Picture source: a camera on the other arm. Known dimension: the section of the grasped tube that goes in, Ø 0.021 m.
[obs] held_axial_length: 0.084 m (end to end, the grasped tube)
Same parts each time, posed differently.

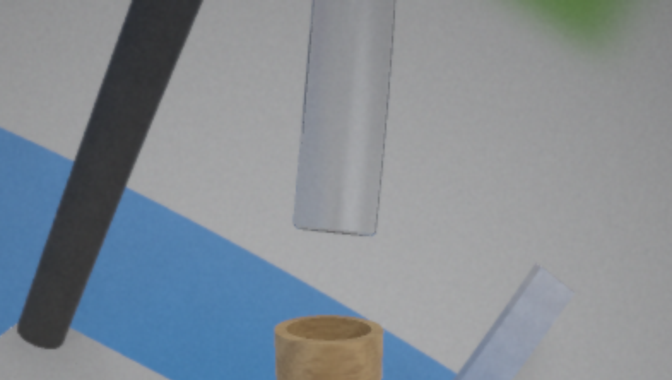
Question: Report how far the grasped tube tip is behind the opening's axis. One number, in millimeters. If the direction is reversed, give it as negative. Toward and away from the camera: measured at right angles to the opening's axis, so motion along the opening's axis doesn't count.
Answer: -1.6
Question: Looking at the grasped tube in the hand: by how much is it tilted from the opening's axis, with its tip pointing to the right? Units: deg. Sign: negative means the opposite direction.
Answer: -6
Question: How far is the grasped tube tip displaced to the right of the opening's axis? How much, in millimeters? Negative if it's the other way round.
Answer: 1.5
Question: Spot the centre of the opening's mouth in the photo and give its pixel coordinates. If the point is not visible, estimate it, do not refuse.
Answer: [328, 328]
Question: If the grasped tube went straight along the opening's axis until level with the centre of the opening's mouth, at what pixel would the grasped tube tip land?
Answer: [334, 329]

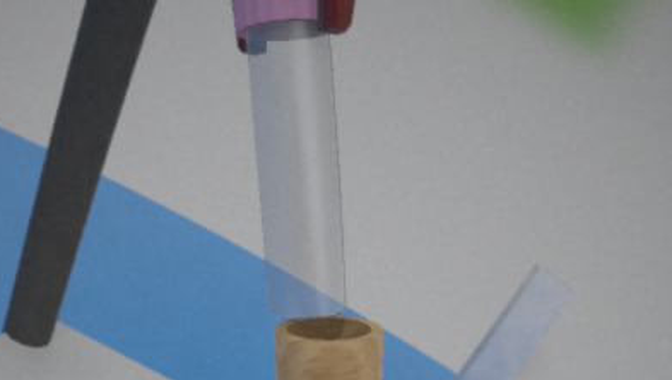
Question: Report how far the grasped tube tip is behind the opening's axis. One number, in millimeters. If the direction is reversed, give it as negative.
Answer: 5.5
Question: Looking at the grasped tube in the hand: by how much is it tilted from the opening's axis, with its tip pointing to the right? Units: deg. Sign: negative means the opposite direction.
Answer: 3
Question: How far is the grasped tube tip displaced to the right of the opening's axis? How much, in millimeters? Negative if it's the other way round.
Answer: -5.5
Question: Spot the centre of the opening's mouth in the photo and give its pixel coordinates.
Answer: [328, 328]
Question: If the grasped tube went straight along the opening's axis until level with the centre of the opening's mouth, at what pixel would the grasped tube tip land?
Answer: [308, 322]

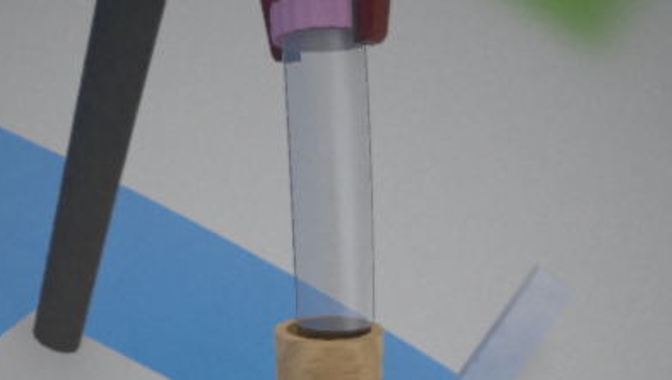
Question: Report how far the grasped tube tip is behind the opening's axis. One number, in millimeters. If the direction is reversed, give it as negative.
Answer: 1.6
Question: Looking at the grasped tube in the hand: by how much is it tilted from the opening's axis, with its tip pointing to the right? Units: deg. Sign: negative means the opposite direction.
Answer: 1
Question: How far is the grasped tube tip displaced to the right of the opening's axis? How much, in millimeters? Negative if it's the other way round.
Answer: 1.8
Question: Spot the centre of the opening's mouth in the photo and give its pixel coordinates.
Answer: [328, 328]
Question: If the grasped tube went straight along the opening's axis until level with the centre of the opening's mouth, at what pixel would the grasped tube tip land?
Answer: [335, 326]

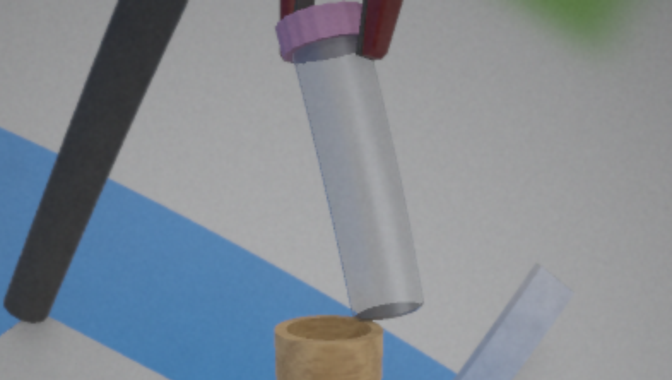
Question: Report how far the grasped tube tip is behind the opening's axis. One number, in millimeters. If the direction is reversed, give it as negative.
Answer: 12.6
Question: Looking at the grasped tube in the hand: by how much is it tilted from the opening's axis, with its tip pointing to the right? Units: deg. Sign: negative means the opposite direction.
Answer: 12
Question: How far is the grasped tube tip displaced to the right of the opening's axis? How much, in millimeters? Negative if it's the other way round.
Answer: 16.2
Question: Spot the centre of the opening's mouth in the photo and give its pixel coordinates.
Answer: [328, 328]
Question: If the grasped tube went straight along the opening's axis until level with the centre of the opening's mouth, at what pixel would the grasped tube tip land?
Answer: [388, 317]

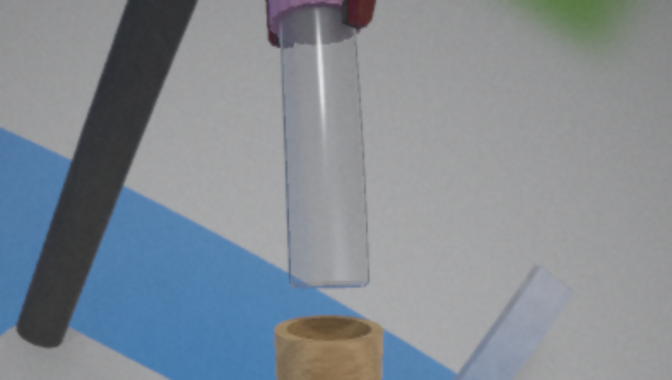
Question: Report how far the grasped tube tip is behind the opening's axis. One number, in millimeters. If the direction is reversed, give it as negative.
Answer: 0.5
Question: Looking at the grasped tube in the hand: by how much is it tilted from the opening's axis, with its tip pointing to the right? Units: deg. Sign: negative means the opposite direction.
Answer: 2
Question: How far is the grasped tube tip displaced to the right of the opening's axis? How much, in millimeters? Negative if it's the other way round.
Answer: 0.2
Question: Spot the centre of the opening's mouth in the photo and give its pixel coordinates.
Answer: [328, 328]
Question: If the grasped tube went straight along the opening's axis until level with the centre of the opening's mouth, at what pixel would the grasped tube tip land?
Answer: [329, 327]

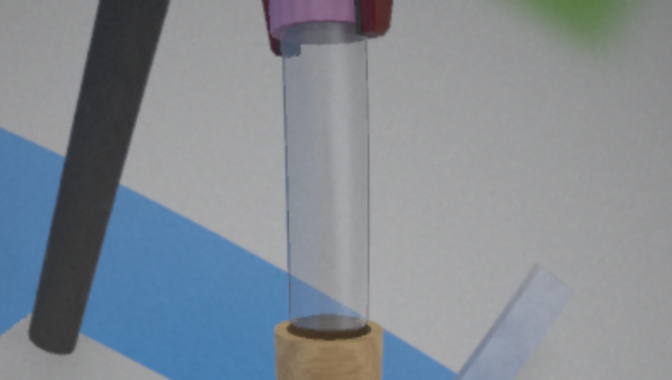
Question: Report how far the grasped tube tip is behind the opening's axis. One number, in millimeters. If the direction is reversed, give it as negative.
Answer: 0.0
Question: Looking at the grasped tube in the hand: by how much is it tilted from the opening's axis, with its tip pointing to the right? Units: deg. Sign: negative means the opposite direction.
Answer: 0
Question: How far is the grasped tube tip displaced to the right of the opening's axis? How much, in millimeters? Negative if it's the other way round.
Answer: 0.0
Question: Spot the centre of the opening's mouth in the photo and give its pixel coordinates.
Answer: [328, 328]
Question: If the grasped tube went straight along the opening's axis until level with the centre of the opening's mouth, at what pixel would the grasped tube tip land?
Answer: [328, 328]

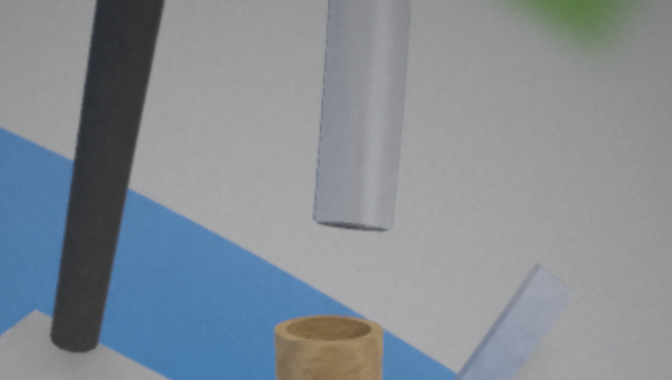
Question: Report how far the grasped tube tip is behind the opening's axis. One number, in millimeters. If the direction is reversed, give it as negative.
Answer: 5.3
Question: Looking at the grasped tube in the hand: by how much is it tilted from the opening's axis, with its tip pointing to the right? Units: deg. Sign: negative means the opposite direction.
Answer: -5
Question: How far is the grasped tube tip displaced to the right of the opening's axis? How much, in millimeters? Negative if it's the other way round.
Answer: 6.2
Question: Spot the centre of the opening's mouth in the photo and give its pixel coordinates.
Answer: [328, 328]
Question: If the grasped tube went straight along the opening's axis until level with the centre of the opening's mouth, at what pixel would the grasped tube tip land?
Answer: [352, 323]

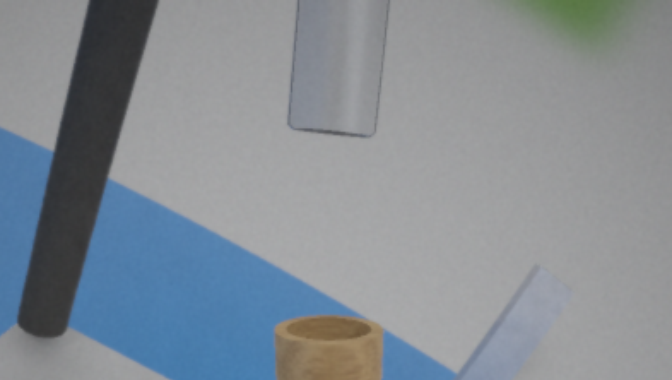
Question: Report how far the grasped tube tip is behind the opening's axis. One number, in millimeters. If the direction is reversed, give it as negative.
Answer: -6.5
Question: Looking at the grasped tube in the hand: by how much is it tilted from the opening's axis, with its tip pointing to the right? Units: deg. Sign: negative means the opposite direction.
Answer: -7
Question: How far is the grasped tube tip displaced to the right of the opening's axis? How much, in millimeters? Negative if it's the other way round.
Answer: 1.0
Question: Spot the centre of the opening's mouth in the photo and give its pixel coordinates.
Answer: [328, 328]
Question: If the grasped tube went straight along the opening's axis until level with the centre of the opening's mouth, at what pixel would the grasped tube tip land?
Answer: [332, 335]
